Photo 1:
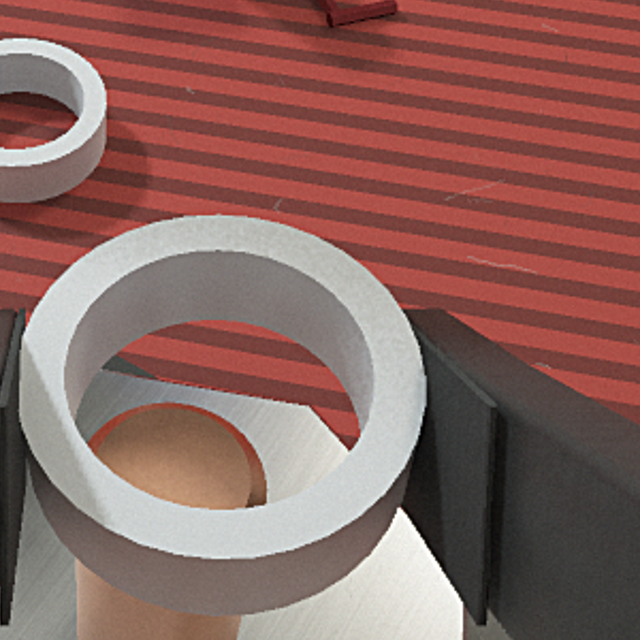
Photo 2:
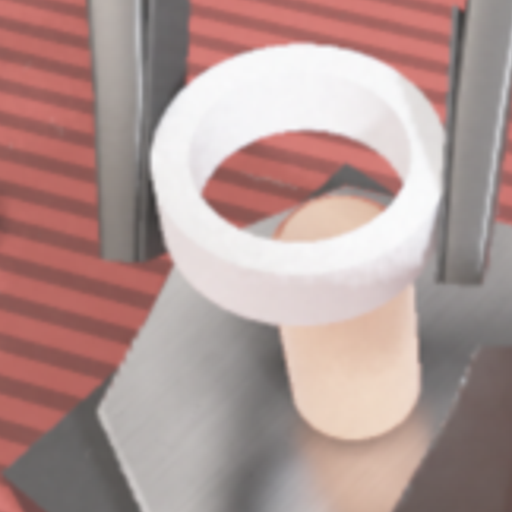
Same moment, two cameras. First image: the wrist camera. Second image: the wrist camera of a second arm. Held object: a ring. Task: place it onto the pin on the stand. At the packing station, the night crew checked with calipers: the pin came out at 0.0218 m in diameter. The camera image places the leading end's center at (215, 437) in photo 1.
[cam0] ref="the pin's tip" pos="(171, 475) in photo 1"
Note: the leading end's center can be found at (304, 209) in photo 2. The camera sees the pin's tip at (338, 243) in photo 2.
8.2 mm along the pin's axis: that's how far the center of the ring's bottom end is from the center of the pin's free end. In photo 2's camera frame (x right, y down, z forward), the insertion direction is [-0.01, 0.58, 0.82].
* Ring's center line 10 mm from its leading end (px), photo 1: (217, 386)
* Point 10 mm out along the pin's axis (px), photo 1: (176, 429)
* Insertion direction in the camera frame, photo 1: [0.00, 0.63, 0.78]
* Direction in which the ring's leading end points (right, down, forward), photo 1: [0.06, 0.63, 0.77]
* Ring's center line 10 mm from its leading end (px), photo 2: (301, 166)
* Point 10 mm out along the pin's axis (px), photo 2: (333, 203)
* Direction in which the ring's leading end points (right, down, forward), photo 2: [-0.07, 0.57, 0.82]
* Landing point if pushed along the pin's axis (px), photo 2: (309, 242)
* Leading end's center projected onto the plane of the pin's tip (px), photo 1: (210, 474)

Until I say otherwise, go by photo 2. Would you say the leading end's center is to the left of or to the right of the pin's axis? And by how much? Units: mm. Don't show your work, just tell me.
4.2 mm left

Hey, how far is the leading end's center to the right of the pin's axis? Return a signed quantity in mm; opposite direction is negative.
-4.2

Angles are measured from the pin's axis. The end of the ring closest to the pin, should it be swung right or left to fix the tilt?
It should be swung right.

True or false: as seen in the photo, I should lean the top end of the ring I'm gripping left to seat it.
True

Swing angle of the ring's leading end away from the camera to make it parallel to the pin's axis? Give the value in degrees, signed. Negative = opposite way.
-1

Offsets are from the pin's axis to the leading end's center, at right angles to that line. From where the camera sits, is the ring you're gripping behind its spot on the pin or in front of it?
Behind

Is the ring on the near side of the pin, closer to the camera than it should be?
No

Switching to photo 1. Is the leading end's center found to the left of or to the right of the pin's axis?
Right

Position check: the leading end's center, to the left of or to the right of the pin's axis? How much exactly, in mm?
4.3 mm right
